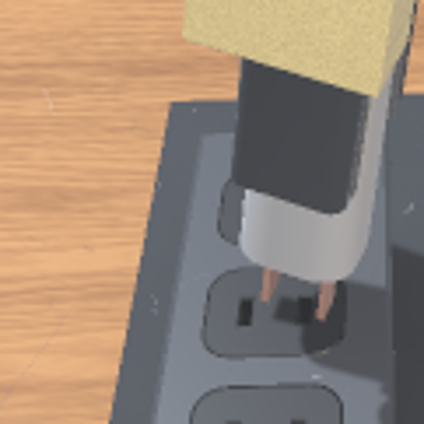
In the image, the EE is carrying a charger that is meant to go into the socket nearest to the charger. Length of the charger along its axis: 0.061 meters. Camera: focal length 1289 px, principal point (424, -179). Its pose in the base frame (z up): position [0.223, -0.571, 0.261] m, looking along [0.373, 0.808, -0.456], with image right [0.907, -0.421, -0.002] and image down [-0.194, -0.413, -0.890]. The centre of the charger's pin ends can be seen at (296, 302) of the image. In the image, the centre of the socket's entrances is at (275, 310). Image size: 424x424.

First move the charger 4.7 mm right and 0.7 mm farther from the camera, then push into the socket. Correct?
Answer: No. That move goes the wrong way. Tilt the charger's upper end 9 deg left and 4 deg closer to the camera, pivoting on its tip. Twist it 18 deg counterclockwise, as seen from its upper end. Shift the charger 4.7 mm left and 0.7 mm farther from the camera. Then guide it straight in.
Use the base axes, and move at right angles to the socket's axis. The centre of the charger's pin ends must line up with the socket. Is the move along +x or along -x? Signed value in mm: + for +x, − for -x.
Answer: -4.3
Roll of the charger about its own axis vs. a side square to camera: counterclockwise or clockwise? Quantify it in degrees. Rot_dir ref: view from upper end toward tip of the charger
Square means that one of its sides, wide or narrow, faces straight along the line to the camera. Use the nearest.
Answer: Clockwise, 16 deg
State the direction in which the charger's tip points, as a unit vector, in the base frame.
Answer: [-0.17, -0.03, -0.99]
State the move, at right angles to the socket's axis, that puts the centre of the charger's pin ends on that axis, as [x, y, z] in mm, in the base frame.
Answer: [-4.3, 2.0, 0.0]
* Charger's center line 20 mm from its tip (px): (306, 226)
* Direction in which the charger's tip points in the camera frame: [-0.14, 0.92, 0.36]
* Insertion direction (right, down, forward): [0.00, 0.89, 0.46]
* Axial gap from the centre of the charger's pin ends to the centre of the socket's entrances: 2.5 mm
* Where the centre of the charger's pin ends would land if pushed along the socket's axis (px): (297, 310)
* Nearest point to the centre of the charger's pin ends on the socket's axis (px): (274, 301)
